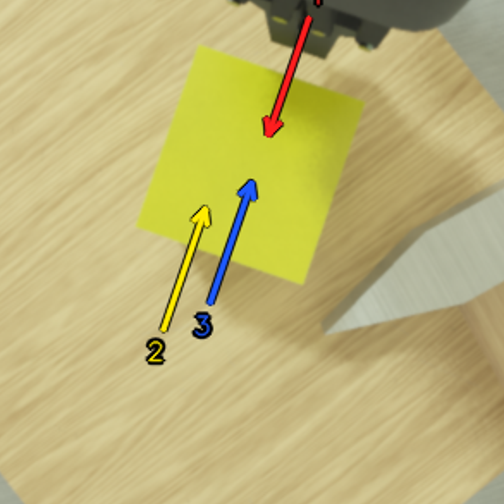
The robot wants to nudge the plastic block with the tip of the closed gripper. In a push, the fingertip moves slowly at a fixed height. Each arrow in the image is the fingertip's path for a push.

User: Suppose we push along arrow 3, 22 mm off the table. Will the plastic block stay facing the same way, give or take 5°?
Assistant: Yes.
